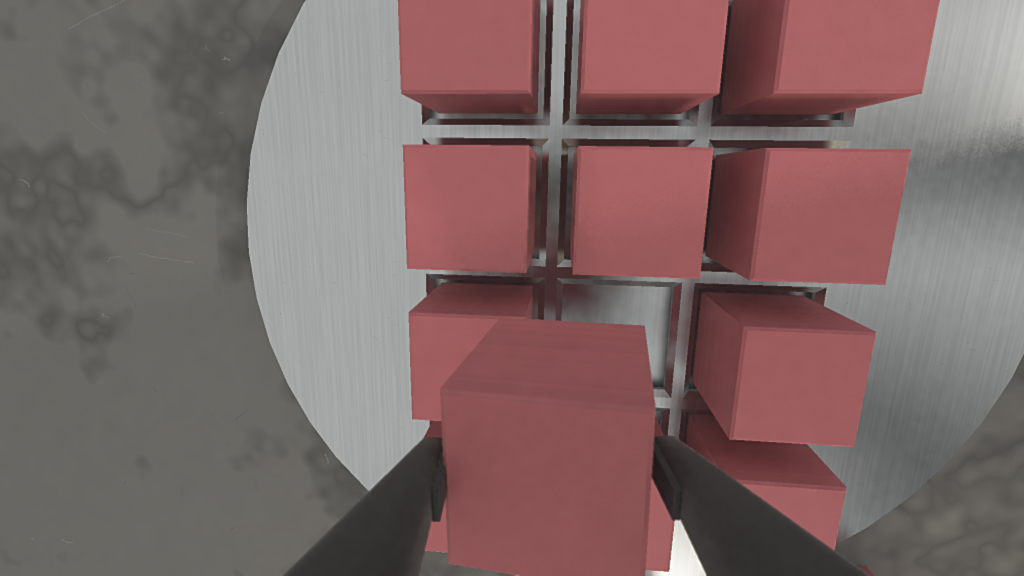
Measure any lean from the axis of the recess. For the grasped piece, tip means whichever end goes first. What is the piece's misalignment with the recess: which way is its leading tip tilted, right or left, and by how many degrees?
Right, 7 degrees

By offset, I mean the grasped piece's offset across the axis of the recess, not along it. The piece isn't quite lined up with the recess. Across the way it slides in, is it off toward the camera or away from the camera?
toward

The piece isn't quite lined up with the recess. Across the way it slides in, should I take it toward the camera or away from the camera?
away

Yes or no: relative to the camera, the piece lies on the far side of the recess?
No

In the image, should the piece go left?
No
